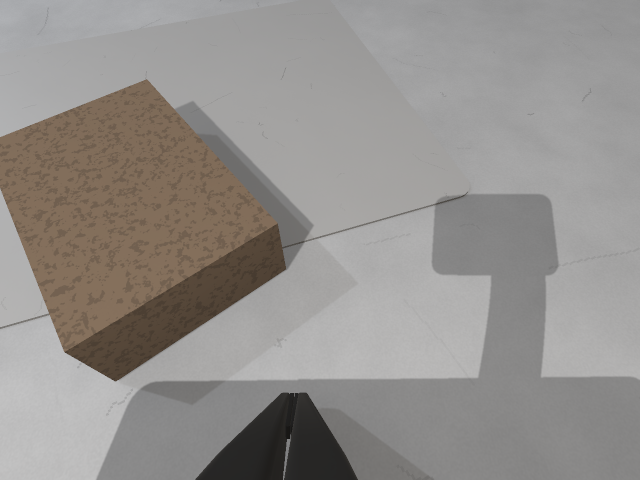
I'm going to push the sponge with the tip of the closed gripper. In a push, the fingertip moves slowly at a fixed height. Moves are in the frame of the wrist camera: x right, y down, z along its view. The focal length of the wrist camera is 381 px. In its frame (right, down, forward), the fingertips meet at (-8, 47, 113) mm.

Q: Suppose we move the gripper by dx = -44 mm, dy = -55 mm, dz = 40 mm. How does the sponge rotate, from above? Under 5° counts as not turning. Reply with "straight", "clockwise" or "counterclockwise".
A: counterclockwise
